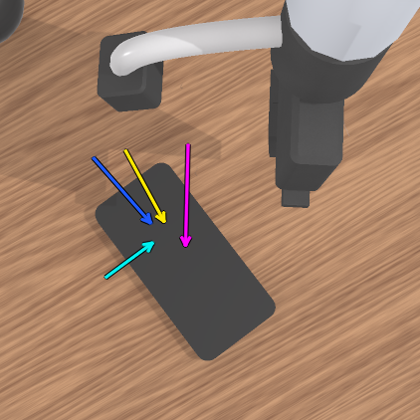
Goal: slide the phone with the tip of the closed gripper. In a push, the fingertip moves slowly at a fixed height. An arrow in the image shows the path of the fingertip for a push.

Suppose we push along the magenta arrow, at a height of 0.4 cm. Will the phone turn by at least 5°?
Yes.
